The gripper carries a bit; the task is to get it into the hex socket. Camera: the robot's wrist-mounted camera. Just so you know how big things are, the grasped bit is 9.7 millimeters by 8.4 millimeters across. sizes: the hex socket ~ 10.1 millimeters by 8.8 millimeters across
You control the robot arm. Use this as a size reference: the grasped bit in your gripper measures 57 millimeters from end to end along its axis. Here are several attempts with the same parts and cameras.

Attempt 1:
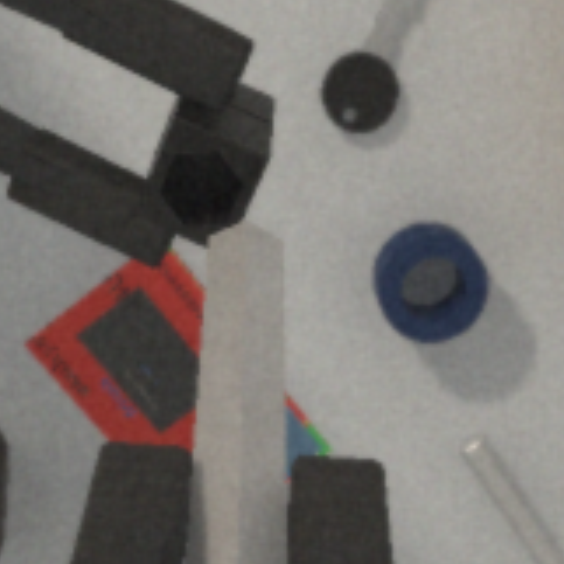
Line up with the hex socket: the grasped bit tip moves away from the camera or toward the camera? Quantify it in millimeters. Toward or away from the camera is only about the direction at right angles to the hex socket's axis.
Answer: Toward, 2 mm
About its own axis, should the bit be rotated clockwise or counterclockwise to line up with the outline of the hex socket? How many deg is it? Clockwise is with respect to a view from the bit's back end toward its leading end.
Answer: Clockwise, 20.1°
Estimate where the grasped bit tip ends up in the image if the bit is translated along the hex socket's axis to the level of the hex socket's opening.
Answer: (249, 217)

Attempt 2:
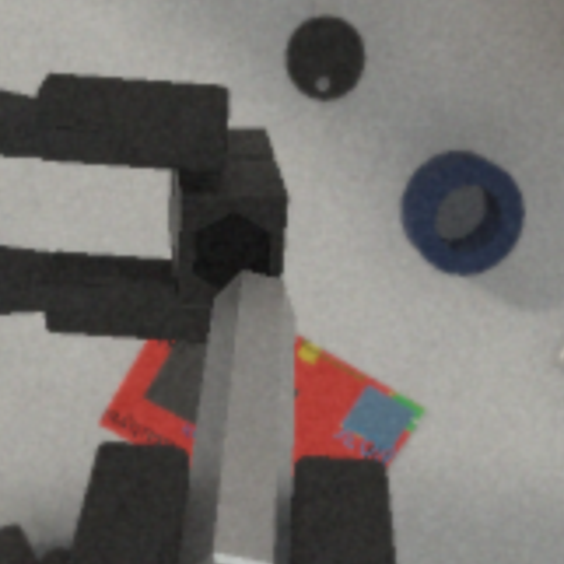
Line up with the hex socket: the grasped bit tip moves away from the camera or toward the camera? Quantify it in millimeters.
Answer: Toward, 6 mm
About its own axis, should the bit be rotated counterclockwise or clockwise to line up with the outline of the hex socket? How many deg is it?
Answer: Clockwise, 20.5°
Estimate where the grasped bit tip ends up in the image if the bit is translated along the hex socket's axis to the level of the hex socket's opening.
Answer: (254, 301)

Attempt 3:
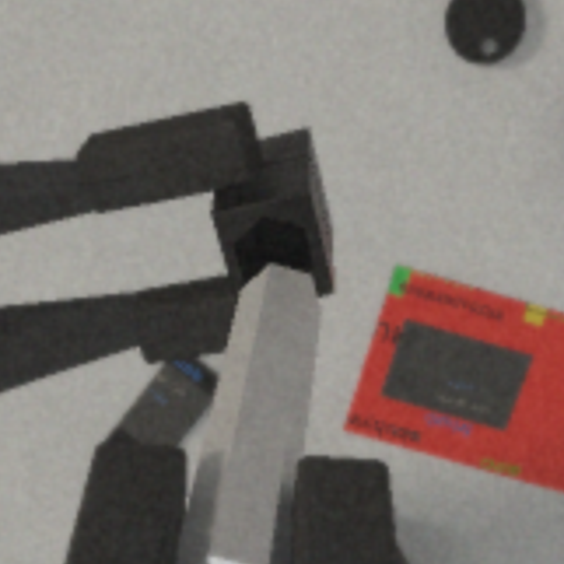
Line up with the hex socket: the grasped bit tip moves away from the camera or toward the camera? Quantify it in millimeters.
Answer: Toward, 2 mm
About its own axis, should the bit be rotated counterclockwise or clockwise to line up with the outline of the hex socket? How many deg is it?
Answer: Clockwise, 0.8°
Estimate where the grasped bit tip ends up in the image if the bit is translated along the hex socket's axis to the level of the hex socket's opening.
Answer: (282, 270)

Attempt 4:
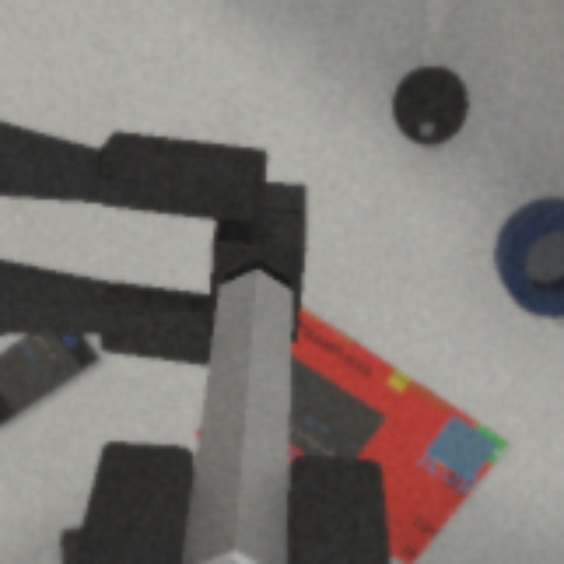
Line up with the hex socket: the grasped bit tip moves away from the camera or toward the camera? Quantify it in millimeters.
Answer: Away, 7 mm
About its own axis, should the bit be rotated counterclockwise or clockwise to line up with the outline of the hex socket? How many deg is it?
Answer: Clockwise, 0.4°
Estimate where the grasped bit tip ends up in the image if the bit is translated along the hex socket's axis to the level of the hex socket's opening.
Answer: (259, 243)
